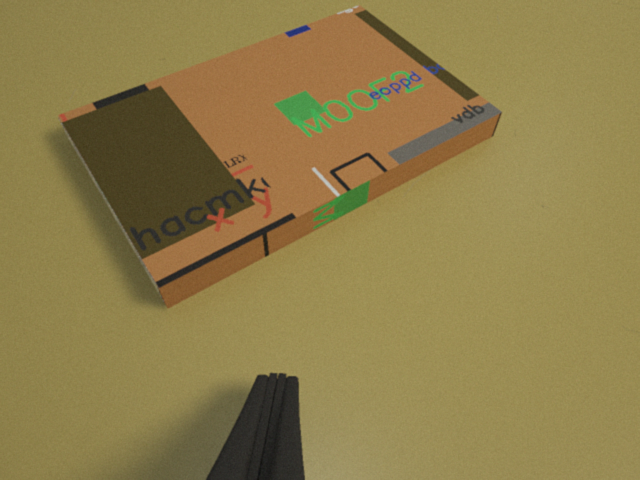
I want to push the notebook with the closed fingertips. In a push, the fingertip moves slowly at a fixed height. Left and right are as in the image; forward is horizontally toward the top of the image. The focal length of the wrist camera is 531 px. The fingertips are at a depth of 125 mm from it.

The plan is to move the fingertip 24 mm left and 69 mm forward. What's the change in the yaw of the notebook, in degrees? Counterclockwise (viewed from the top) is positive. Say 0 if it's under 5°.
-19
